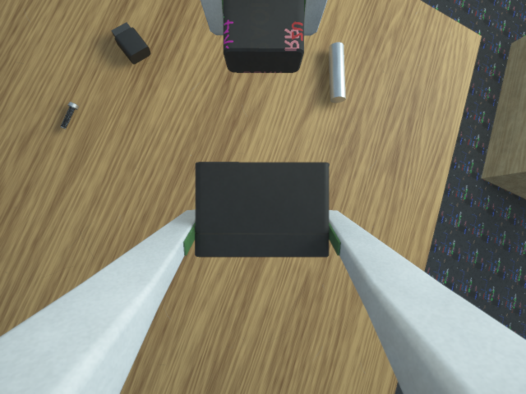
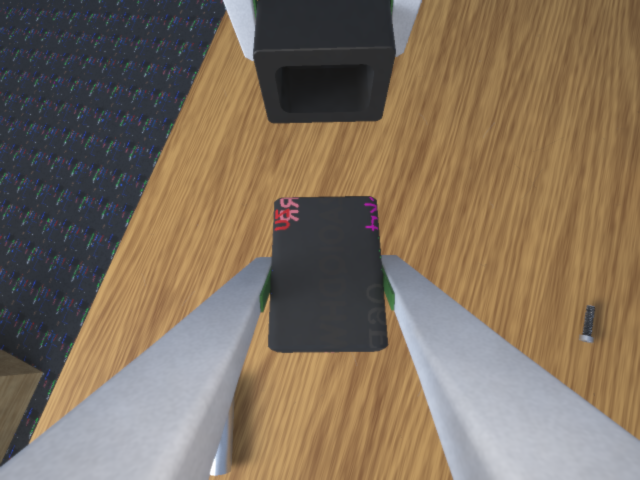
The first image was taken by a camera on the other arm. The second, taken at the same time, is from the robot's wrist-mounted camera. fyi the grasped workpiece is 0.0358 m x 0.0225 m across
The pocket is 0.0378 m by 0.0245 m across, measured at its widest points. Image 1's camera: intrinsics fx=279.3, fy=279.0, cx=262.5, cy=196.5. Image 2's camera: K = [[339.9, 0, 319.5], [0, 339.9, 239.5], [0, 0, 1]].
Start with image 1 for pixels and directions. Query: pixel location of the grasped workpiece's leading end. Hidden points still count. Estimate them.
(263, 63)
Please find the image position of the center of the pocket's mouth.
(262, 167)
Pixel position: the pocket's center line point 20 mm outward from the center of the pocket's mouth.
(262, 122)
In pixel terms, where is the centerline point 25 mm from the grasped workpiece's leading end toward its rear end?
(263, 9)
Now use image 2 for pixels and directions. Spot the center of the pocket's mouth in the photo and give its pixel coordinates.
(324, 90)
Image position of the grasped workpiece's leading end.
(325, 210)
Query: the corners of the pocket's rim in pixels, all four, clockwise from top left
(273, 66), (375, 63), (368, 111), (281, 113)
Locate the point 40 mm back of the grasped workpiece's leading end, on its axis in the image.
(327, 320)
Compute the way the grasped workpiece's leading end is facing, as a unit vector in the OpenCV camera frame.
[-0.01, -0.93, 0.36]
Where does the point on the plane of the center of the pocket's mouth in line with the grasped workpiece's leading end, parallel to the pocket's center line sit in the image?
(323, 104)
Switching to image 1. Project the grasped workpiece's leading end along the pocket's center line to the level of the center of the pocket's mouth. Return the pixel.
(263, 169)
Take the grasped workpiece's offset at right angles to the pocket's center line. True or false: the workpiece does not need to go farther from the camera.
True
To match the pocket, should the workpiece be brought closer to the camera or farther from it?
Closer
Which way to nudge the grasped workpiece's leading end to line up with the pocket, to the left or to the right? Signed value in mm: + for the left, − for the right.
+0.4
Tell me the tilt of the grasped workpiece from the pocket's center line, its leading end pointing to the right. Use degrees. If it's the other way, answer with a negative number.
0
